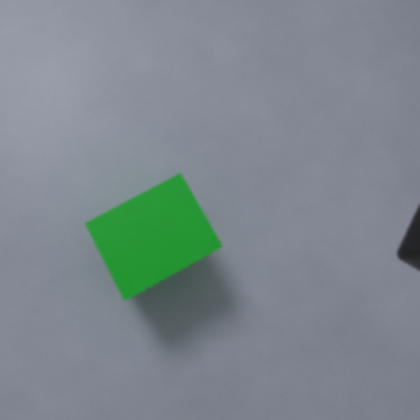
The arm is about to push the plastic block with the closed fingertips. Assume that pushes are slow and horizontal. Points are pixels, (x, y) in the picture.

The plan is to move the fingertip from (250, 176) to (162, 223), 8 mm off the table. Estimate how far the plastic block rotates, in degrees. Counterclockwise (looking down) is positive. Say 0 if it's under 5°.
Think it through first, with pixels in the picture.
In the picture, it goes mostly left.
The center of mass is at (153, 240).
The push's line passes above the center of mass.
Pushing left, above the center of mass, turns it counterclockwise.
Answer: 28
